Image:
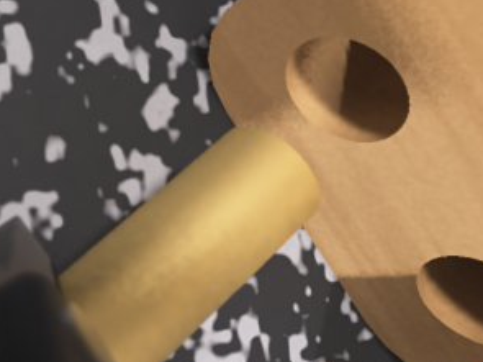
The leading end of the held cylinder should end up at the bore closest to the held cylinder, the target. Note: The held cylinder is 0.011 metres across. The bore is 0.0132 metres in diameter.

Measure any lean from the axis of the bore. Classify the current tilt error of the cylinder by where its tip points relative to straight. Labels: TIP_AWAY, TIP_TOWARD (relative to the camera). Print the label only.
TIP_TOWARD

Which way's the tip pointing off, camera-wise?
Toward the camera.

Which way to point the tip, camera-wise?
Away from the camera.

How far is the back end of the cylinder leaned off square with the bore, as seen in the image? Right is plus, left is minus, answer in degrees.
-5.2°

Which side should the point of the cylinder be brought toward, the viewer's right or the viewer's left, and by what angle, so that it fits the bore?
The viewer's left, 5.2°
